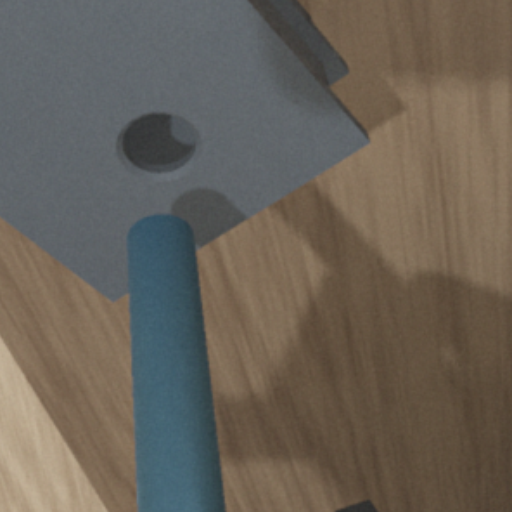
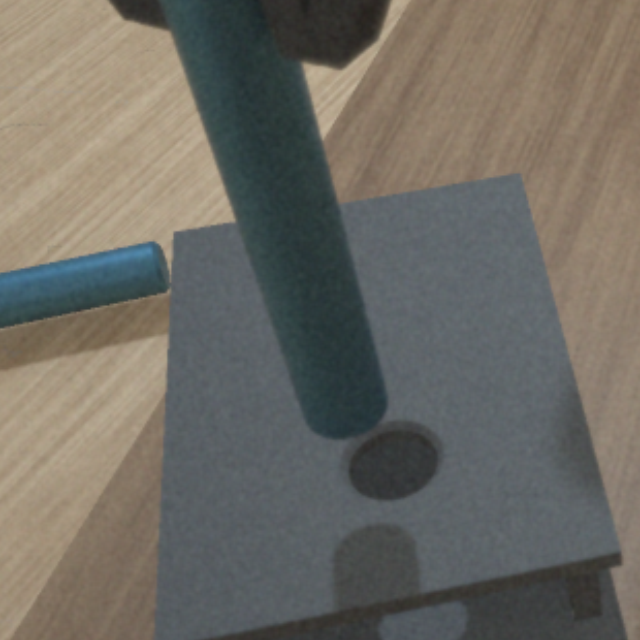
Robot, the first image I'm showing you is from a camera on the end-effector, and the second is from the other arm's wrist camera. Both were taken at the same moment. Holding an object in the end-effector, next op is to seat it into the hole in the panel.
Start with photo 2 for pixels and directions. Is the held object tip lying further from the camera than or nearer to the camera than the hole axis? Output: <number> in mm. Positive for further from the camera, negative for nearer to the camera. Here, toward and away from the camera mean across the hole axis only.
-2.5
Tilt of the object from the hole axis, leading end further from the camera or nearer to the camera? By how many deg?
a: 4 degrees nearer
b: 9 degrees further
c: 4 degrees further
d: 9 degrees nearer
c
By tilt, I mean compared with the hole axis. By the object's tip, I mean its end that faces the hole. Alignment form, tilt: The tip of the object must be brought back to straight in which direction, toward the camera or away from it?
The tip must be brought back 4° toward the camera.
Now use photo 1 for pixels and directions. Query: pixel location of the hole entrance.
(159, 147)
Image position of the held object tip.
(160, 234)
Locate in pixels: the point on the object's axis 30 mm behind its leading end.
(177, 459)
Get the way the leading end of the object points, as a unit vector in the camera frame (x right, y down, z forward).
[-0.08, -0.71, 0.70]
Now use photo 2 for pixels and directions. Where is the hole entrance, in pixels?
(392, 460)
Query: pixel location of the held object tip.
(347, 409)
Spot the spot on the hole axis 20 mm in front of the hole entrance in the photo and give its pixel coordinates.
(354, 323)
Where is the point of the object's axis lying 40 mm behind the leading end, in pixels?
(243, 64)
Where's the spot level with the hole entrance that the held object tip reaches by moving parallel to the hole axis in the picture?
(370, 486)
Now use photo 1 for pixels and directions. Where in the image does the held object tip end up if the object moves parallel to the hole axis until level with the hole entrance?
(159, 171)
